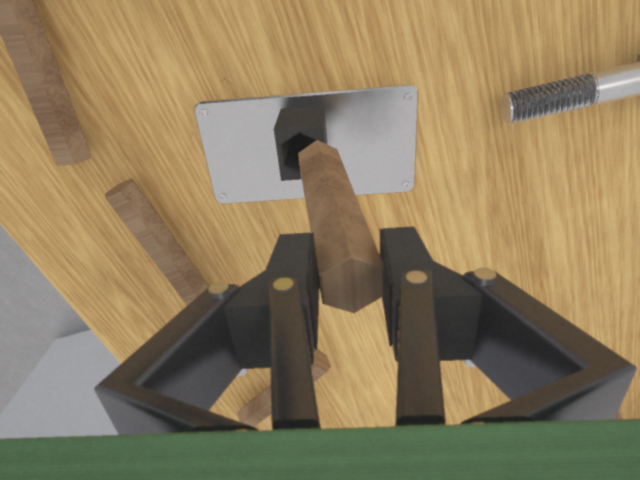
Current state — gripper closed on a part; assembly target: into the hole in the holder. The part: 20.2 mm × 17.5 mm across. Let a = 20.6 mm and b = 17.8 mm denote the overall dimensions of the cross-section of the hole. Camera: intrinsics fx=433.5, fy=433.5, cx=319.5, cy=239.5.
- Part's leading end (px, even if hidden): (318, 161)
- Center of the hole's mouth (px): (301, 154)
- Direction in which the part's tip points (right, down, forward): [-0.10, -0.52, 0.85]
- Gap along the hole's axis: 8.5 mm
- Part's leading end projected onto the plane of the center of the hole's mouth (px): (319, 154)
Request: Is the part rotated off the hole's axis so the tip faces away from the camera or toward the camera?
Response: Away
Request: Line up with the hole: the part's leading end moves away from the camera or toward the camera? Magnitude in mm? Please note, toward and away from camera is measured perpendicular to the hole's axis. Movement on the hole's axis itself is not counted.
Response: 1.0 mm away
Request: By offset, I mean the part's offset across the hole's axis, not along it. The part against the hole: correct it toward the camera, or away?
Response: away
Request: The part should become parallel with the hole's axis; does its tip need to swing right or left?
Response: Right
